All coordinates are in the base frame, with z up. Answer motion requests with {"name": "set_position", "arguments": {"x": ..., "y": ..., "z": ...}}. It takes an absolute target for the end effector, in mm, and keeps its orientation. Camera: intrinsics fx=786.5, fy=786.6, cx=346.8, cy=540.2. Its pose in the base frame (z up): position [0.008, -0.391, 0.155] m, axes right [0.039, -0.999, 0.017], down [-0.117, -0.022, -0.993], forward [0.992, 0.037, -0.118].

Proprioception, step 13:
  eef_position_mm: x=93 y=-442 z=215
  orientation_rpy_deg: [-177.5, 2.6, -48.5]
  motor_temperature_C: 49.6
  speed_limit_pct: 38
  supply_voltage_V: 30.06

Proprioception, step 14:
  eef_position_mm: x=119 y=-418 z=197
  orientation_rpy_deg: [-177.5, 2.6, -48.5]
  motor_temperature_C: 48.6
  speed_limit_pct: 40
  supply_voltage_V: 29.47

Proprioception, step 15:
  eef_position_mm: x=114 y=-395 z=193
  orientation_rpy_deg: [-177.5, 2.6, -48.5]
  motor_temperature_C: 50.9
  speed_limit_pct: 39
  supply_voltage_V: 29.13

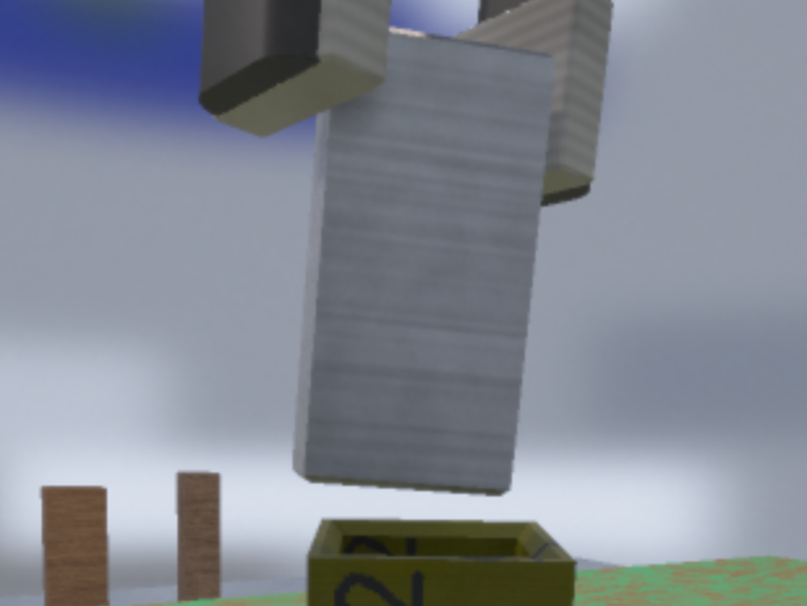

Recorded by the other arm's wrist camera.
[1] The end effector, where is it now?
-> x=114 y=-395 z=193

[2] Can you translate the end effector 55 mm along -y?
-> {"name": "set_position", "arguments": {"x": 114, "y": -450, "z": 193}}

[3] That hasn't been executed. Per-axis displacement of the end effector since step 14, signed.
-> x=-5 y=23 z=-4
